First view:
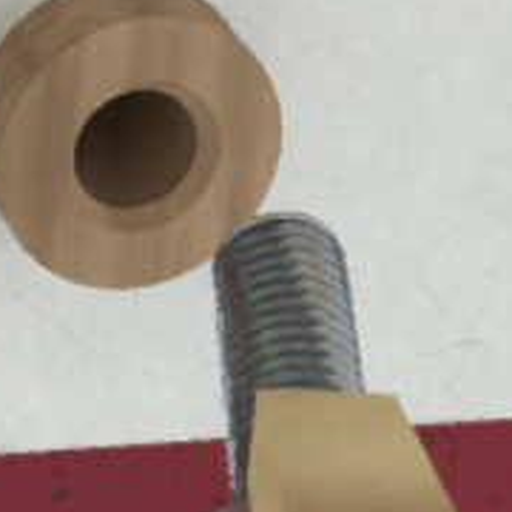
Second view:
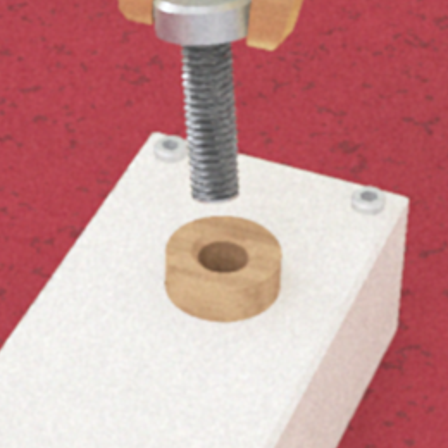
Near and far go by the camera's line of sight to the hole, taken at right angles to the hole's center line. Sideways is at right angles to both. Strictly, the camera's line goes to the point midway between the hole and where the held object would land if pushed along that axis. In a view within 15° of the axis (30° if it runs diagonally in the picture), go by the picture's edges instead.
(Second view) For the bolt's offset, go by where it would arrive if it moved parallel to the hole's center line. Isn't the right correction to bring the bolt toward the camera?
No

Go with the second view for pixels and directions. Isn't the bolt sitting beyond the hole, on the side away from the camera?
No

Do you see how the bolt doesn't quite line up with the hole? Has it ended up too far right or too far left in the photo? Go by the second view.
It's ended up too far left.

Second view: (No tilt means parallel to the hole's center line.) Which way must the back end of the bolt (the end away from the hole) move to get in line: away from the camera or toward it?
Toward it

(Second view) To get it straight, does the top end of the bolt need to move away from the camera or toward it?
Toward

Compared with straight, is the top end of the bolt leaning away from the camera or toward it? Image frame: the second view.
Away

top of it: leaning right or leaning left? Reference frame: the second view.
left

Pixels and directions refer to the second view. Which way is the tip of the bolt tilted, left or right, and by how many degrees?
Right, 5 degrees

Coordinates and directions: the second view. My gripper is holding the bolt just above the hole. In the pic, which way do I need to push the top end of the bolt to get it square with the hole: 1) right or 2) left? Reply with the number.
1
